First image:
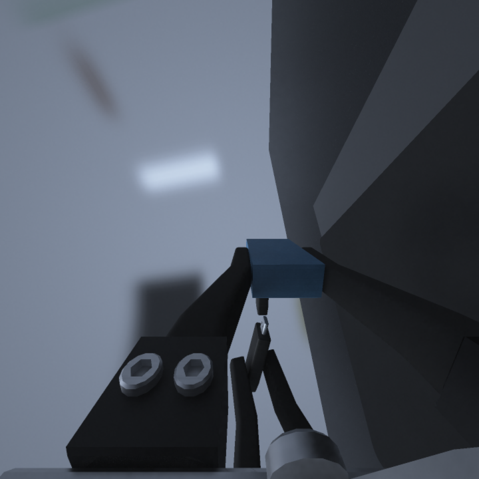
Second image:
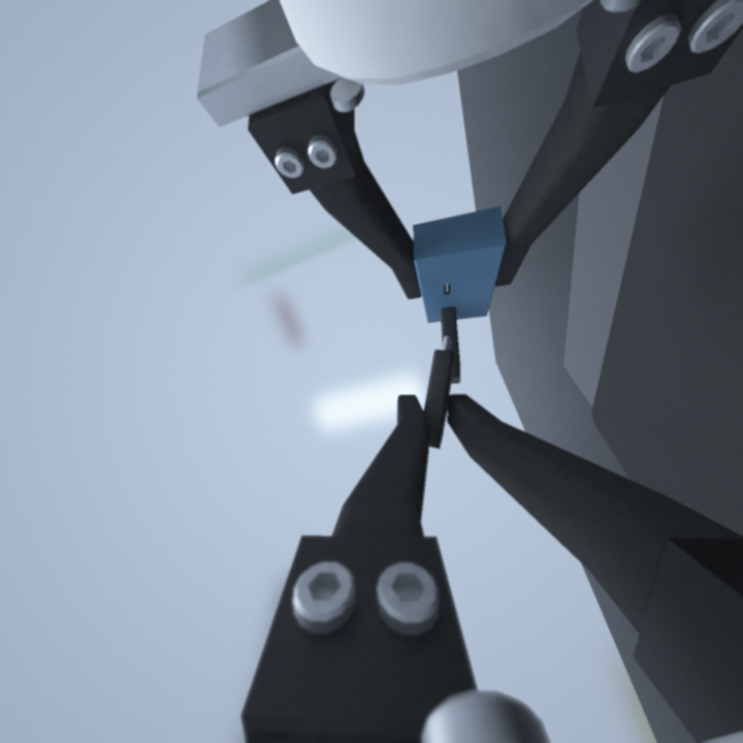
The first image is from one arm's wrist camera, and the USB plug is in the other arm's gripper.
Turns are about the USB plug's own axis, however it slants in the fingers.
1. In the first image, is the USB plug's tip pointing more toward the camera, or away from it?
toward

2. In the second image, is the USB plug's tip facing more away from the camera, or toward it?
away

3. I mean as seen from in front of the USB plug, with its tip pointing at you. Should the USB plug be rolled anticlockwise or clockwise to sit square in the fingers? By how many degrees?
anticlockwise, 15 deg

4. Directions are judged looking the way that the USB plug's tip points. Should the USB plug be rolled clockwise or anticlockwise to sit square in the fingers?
clockwise
